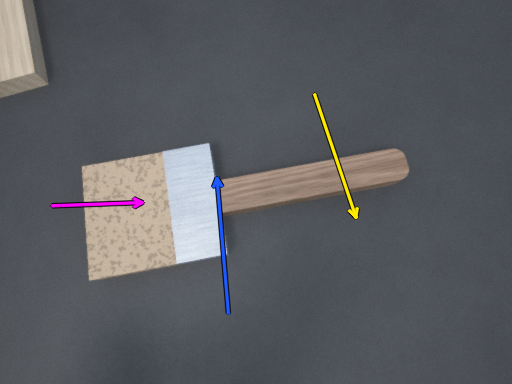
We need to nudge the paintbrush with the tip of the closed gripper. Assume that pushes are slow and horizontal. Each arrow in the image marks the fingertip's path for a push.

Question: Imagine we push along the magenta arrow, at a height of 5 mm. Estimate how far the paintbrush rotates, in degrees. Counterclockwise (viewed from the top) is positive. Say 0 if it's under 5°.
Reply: 0

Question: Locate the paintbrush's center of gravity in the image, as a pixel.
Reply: [210, 200]
